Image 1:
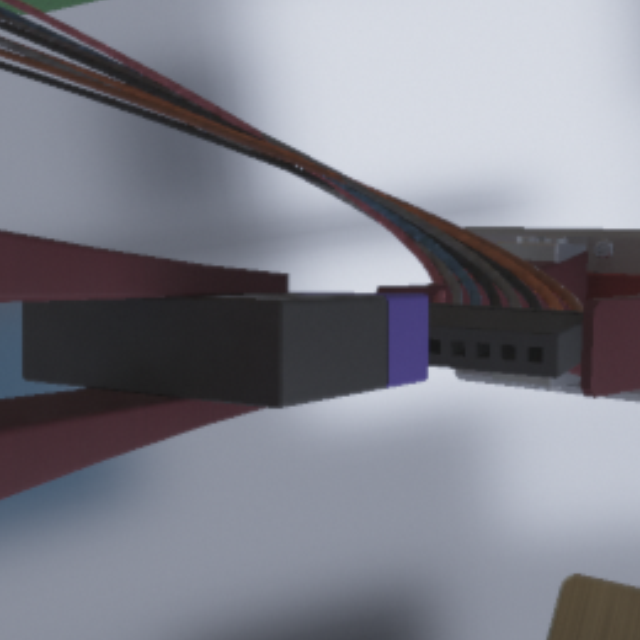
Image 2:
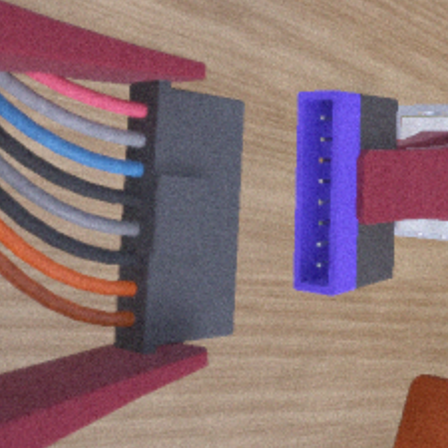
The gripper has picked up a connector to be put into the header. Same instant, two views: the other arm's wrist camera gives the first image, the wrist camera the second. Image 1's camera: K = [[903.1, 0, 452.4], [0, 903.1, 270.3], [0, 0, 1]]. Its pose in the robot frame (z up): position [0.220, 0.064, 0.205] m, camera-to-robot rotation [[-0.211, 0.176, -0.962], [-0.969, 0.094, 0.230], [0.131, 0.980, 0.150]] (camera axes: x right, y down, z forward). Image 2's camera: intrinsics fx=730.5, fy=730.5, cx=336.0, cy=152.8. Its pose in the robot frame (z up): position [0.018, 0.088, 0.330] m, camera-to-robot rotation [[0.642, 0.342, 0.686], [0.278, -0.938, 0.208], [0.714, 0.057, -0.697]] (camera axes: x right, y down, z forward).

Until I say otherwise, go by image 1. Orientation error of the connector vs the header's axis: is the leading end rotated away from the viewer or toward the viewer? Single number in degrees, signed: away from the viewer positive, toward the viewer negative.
-3
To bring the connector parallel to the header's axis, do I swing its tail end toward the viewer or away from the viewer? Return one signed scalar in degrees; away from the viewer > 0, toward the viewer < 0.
-3
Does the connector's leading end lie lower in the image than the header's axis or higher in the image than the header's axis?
Lower
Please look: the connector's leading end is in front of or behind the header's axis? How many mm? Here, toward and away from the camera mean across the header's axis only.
2 mm in front
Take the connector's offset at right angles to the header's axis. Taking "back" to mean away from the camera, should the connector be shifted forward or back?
back
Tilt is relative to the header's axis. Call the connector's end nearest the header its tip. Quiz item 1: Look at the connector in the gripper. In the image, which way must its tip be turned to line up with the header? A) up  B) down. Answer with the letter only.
A
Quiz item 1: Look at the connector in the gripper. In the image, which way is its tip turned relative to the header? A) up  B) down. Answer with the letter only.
B
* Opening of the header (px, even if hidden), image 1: x=295, y=331
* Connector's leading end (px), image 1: x=445, y=347
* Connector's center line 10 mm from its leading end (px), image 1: x=474, y=334
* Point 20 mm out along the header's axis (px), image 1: x=390, y=323
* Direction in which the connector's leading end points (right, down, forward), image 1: [-0.46, 0.13, -0.88]
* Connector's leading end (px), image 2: x=226, y=215
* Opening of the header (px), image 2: x=316, y=192
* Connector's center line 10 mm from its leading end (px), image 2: x=174, y=214
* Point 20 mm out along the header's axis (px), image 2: x=251, y=197
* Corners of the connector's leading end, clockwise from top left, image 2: x=218, y=103, x=246, y=100, x=234, y=335, x=206, y=329
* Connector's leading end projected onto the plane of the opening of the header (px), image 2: x=333, y=204
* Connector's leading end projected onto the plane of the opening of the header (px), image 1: x=309, y=365
